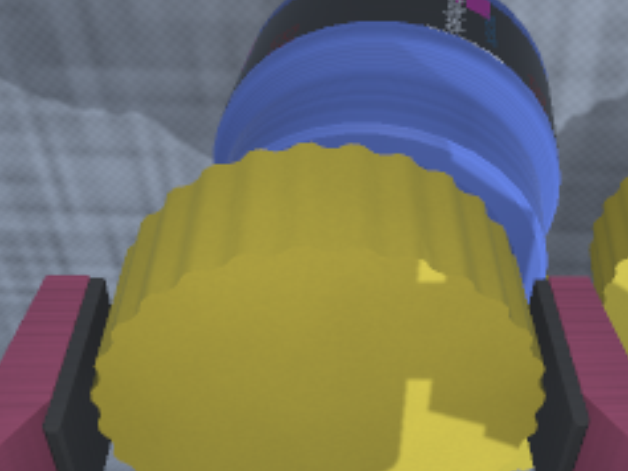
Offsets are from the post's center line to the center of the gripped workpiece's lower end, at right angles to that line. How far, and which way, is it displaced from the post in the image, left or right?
6.4 mm left

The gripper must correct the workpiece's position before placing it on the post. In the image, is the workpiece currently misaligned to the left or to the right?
To the left

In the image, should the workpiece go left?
No

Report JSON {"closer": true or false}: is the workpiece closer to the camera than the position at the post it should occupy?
{"closer": false}

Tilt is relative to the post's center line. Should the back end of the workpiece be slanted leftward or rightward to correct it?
It should be slanted leftward.

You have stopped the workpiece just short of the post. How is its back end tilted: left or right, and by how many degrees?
Right, 8°

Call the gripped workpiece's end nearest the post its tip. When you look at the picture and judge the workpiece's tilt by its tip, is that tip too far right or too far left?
The tip is too far left.
